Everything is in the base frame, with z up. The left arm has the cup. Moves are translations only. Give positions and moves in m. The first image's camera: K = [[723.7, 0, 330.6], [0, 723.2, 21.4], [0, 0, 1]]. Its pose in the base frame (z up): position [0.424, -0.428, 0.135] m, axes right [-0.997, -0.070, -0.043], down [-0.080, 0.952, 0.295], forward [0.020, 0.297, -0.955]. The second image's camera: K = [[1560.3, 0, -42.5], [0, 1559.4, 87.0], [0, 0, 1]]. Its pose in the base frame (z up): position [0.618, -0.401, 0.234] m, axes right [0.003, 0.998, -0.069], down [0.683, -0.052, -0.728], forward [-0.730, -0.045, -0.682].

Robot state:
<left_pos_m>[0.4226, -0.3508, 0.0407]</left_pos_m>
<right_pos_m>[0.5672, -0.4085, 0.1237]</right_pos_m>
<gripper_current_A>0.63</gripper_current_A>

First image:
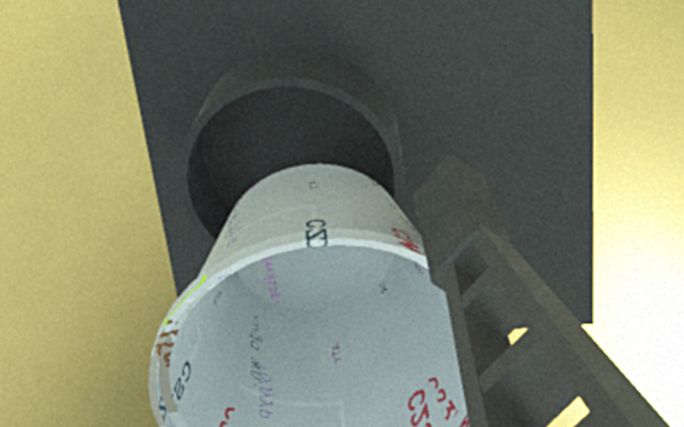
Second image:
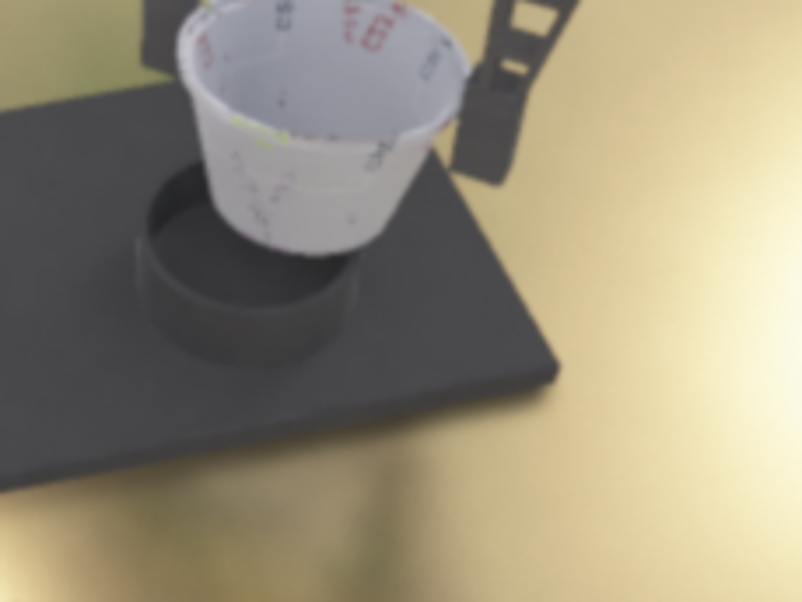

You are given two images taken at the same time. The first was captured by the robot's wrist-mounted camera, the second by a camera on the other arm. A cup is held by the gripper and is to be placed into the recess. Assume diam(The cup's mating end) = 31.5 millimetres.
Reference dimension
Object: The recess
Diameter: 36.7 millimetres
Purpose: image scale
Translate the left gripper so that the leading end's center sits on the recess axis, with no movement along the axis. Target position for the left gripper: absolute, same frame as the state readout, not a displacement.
[0.4276, -0.3604, 0.0407]
